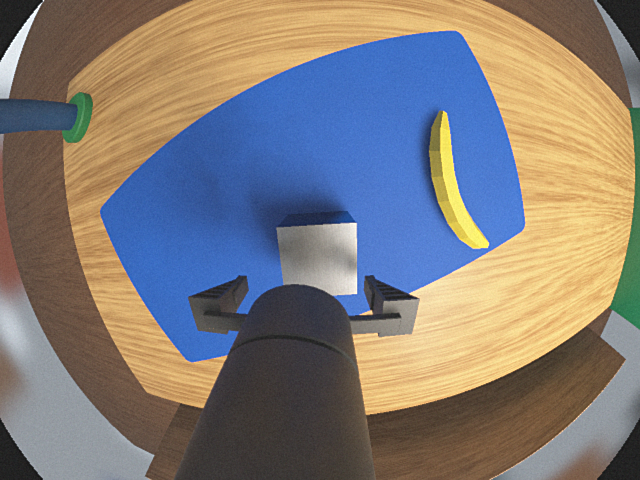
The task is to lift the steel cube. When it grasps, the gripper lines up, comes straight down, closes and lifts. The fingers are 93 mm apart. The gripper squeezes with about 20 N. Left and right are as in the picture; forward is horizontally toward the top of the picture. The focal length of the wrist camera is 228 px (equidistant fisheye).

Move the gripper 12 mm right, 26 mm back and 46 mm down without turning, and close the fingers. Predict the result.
It slips out of the fingers as they lift.
